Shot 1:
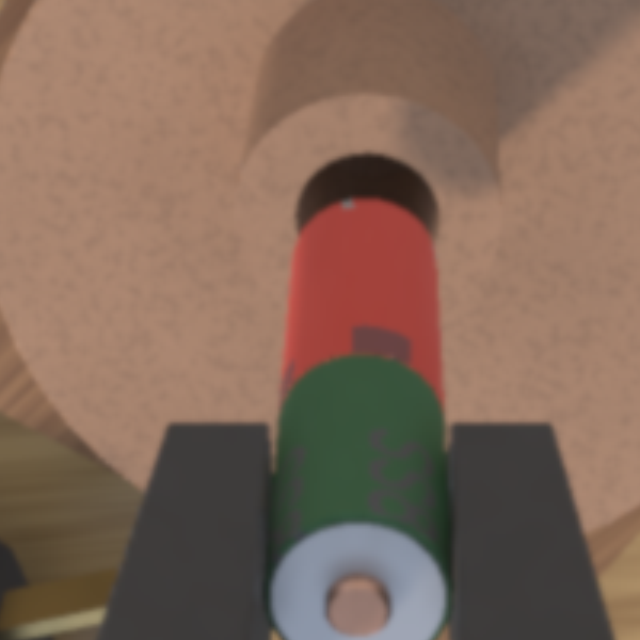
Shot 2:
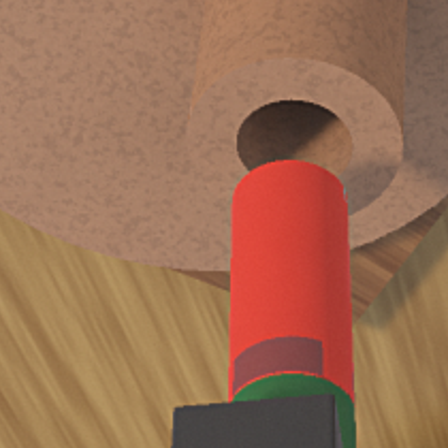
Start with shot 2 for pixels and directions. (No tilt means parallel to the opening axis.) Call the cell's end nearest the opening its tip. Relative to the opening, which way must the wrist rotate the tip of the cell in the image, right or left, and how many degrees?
Right, 4 degrees
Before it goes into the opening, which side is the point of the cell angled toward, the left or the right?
It's angled toward the left.
